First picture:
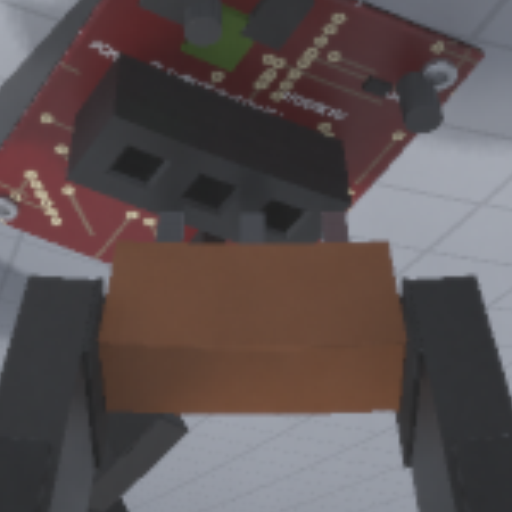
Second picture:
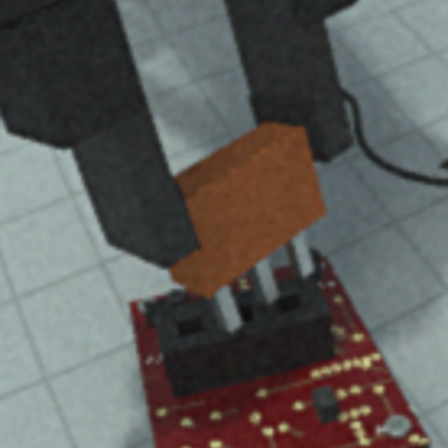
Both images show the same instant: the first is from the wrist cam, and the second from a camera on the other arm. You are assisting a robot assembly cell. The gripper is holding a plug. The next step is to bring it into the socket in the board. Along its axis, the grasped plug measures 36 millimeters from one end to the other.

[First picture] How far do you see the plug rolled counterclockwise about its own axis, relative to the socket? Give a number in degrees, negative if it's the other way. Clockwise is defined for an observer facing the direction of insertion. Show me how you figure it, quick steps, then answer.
Across its leading end, its midline runs from (159, 220) to (345, 220)
Matched to the socket, that would run from (170, 185) to (331, 254)
So it's rolled about 30° counterclockwise
=> +30
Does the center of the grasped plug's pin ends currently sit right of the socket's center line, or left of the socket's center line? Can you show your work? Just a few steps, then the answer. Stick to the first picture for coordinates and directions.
Leading end at (252, 221), socket at (210, 195)
Gap along the axis ≈ 2.4 mm
Pushed straight in, it lands at (252, 210)
Its miss has a component of 41.5 px right
Scale that way ≈ 6.69 px/mm
Offset = 41.5 / 6.69 = 6.2 mm
=> Right
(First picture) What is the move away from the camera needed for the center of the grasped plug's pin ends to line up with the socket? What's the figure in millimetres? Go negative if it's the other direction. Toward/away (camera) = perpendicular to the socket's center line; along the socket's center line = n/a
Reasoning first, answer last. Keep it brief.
The first picture: leading end at (252, 221), socket at (210, 195)
The second picture: leading end at (268, 298), socket at (239, 312)
Let g be the gap along the axis, d the offset away from the first picture's camera, and s the offset to the right in the first picture
s ≈ 6.2 mm
In the first picture it looks 4.2 mm out along the axis: 0.72 g + 0.69 d - 0.02 s = 4.2
In the second picture it looks 2.2 mm out along the axis: 0.76 g - 0.52 d + 0.39 s = 2.2
Solving: g = 2.3 mm, d = 3.8 mm
=> -3.8
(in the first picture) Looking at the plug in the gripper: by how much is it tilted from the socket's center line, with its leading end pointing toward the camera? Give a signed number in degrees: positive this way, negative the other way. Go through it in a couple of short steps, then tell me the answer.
Leading end at (252, 221)
30 mm back along its center line: (252, 350)
If it were straight, that would be at (260, 377)
The difference has a component of 23.8 px toward the camera
At about 4.1 px/mm, that's 23.8 / 4.1 = 5.8 mm
Its rear end leans asin(5.8 / 30) = 11° that way, so its leading end points away from the camera
=> -11
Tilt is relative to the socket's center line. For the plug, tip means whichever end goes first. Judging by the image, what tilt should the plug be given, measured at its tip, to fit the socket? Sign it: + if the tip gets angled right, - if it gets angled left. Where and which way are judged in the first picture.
-2°
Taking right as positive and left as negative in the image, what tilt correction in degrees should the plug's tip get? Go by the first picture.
-2°
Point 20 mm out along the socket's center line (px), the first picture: (210, 294)
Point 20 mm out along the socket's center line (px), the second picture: (227, 244)
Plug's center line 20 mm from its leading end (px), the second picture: (244, 225)
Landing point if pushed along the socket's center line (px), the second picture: (269, 305)
